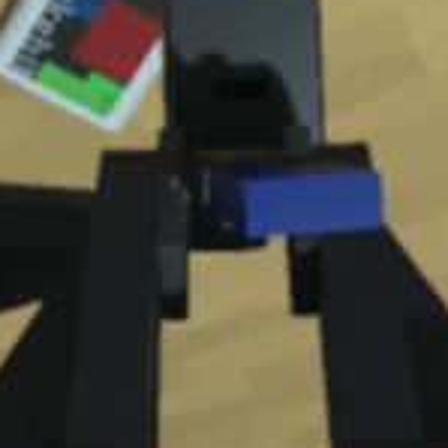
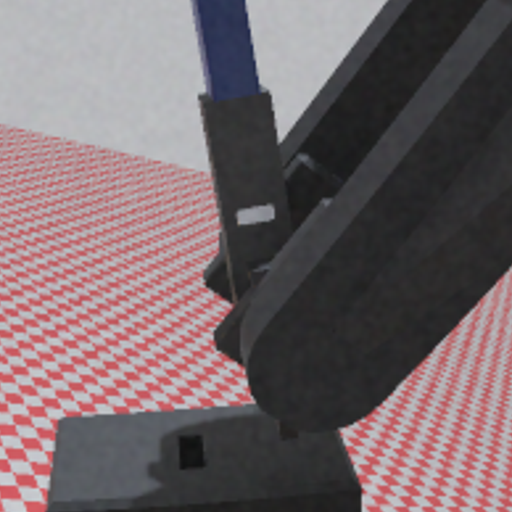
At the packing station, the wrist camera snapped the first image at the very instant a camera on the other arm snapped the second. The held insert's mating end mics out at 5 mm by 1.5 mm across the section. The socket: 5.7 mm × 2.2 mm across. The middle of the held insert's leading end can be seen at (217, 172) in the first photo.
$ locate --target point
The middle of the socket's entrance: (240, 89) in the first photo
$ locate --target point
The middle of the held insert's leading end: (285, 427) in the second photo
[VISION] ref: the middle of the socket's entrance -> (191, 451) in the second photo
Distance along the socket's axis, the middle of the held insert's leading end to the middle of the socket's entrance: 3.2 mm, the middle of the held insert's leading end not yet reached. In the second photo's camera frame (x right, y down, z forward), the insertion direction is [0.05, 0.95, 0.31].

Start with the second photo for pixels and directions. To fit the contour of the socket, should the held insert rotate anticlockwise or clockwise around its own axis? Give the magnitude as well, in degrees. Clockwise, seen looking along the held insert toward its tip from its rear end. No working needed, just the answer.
0 degrees
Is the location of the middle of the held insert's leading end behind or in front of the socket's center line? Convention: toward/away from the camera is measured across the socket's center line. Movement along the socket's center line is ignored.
In front
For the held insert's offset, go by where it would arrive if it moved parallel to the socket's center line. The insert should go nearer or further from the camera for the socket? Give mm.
Further, 2.1 mm.
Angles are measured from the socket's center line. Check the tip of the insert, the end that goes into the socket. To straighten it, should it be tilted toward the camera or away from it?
Away from it
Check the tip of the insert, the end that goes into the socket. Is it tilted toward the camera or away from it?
Toward the camera
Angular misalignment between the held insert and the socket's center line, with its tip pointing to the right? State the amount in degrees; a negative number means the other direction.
+7
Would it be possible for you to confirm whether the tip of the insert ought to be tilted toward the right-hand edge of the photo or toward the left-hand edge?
It ought to be tilted toward the left-hand edge.
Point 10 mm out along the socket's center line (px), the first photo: (249, 99)
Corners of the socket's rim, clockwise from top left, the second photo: (177, 436), (201, 434), (206, 466), (180, 468)
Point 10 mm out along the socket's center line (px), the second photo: (185, 349)
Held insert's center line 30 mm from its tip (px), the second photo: (229, 74)
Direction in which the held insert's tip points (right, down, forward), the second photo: [0.17, 0.96, 0.23]
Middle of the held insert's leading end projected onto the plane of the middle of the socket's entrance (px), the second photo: (286, 459)
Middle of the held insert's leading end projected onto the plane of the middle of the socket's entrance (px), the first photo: (215, 167)
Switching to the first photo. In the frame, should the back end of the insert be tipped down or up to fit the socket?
down
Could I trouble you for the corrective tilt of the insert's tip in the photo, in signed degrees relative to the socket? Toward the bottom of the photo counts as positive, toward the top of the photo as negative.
-7°
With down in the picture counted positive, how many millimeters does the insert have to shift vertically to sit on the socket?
-8.1 mm
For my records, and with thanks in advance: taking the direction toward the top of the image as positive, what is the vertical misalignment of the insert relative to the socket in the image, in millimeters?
-8.1 mm
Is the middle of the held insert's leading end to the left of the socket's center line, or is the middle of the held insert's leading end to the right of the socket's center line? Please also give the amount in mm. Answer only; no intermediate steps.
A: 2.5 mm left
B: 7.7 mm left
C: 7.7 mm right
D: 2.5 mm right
A
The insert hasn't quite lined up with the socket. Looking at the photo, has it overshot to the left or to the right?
It has overshot to the left.
